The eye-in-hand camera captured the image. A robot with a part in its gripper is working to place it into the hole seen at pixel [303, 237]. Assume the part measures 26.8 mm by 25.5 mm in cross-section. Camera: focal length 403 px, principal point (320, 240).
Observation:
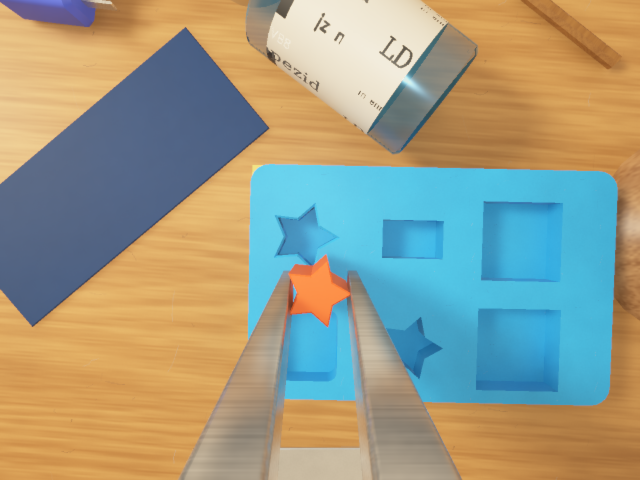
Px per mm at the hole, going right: 2.0

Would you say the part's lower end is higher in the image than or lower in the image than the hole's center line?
Lower

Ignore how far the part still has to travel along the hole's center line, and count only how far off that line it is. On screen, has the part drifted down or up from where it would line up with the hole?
Down

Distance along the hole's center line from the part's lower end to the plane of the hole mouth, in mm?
Hard to tell from nearly end-on: roughly 0 to 4 mm. A look from the side would help.
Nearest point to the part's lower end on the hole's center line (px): (303, 237)
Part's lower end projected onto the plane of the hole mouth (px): (317, 279)
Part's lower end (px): (317, 280)
